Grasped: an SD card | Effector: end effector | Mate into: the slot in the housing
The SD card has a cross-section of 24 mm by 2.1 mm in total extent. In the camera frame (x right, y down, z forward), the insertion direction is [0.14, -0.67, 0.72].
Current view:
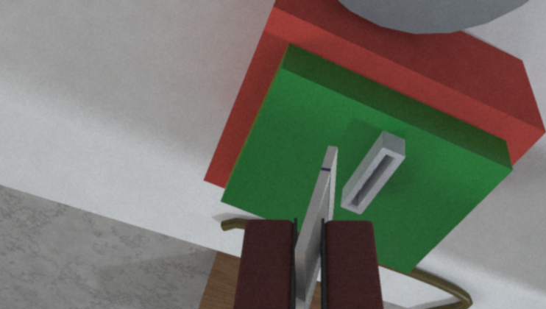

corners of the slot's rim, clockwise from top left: (386, 155), (394, 159), (357, 208), (349, 204)
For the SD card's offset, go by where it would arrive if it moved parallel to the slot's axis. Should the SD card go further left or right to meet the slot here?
right
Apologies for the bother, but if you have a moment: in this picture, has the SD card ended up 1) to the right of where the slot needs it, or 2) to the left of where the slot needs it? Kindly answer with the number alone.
2
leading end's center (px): (330, 184)
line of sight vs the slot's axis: 43°
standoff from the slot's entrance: 31 mm
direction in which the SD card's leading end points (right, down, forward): [0.23, -0.64, 0.73]
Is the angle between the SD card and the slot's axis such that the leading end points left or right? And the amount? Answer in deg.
5° right
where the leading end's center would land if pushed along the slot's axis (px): (341, 110)
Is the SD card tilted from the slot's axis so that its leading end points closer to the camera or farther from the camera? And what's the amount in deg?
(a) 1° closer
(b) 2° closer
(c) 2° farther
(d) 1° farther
c
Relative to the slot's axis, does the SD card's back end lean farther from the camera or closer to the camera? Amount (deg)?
2° closer
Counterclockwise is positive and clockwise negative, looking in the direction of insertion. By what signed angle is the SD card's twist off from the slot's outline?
+23°
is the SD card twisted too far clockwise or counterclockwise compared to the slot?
counterclockwise
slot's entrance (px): (371, 183)
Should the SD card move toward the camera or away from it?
away
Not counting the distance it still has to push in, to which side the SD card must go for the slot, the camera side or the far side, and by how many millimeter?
To the far side, 27 mm.
